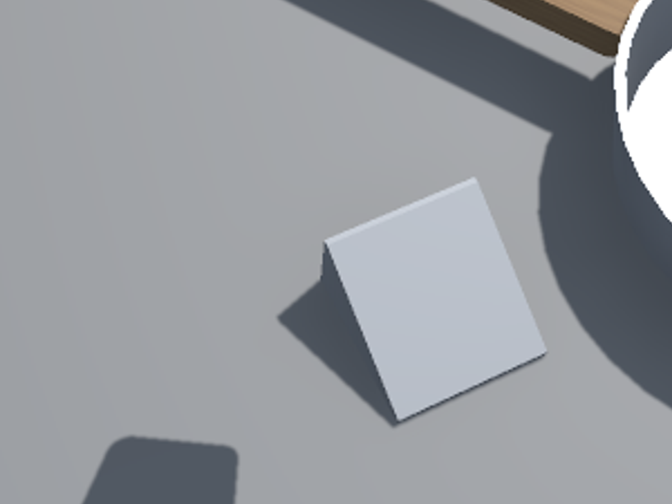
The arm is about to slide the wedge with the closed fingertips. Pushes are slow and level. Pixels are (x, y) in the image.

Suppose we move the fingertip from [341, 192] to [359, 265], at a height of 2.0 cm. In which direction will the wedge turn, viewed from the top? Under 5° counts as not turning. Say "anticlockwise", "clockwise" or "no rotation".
anticlockwise
